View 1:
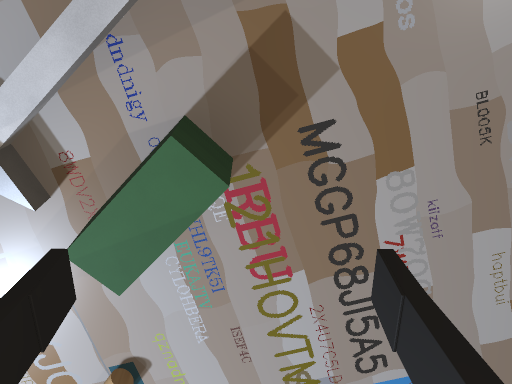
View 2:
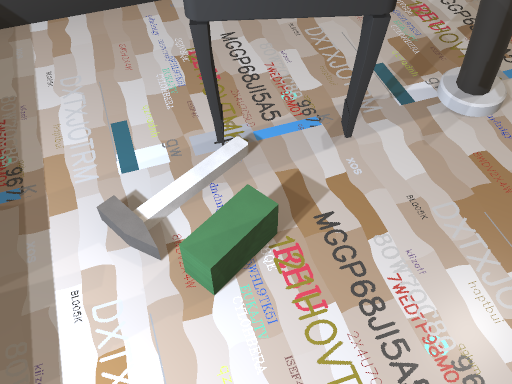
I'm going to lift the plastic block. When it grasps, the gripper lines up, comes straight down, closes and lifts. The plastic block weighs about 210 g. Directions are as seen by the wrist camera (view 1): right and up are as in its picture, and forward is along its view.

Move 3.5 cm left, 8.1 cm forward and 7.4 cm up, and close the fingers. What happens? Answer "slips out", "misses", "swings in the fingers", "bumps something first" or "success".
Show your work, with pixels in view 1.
Open fingertips: [69, 109] and [268, 110]
Their height above the table: 4.9 cm
Way in: clear.
Between the pads: nothing. They close 0.3 cm to the side of it.
Answer: misses
